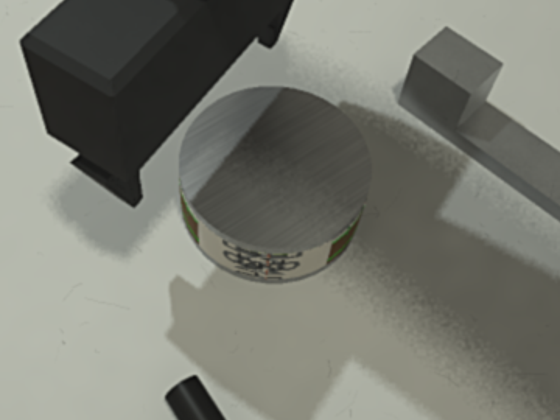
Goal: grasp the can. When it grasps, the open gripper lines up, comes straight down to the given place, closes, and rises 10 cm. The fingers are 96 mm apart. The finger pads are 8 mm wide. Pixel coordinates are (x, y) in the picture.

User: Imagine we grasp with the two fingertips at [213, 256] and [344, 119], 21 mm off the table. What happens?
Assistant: It's held firmly, and lifts cleanly.
